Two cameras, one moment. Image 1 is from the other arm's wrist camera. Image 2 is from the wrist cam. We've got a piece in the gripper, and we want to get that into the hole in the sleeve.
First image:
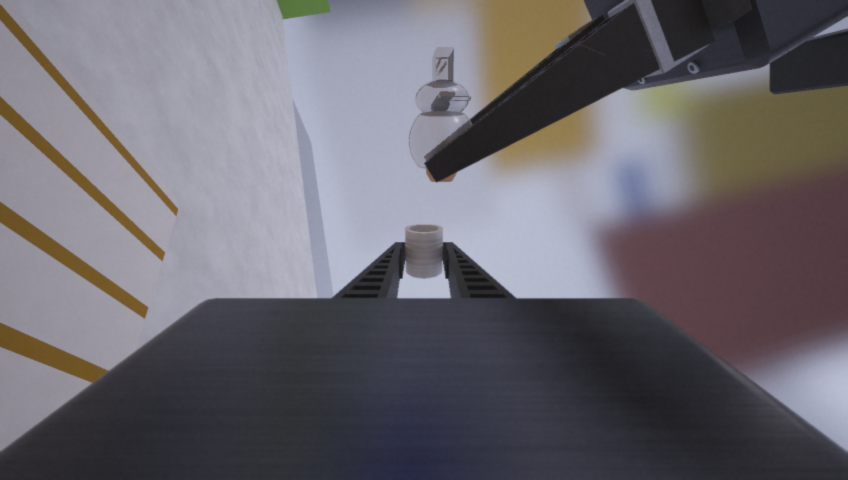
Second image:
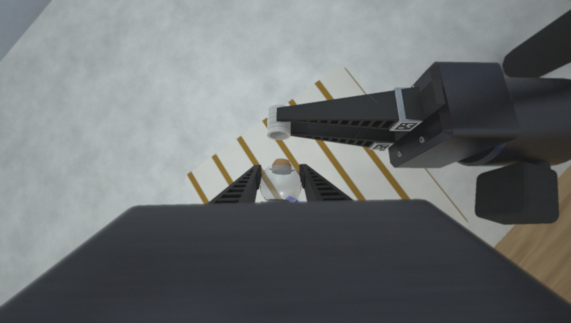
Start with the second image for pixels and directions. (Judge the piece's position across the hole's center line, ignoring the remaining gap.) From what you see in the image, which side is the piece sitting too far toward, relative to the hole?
The right
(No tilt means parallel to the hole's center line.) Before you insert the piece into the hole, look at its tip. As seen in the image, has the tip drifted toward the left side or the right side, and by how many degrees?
The right side, 3 degrees
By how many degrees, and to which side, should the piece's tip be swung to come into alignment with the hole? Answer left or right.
3 degrees, left
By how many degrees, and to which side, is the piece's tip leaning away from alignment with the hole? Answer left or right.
3 degrees, right
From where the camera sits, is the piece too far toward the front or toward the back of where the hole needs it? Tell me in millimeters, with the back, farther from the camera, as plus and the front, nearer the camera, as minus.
-8.4 mm
